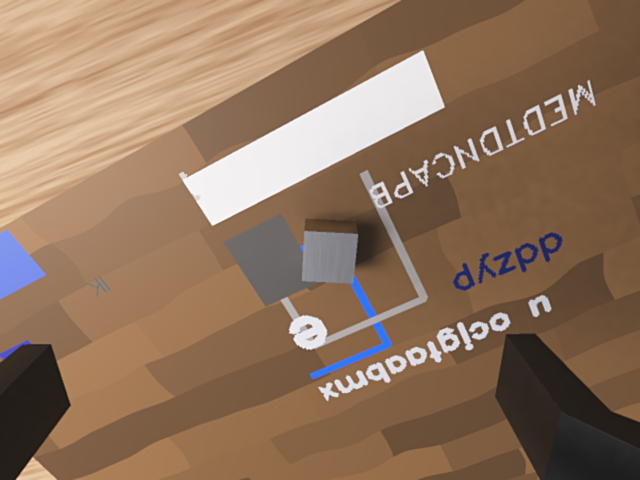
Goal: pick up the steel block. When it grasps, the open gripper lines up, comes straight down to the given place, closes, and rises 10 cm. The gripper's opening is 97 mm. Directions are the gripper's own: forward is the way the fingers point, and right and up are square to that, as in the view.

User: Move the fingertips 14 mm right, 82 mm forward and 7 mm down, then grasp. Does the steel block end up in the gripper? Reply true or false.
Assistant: true

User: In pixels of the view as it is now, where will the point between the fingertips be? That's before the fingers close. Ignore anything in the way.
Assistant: (332, 250)
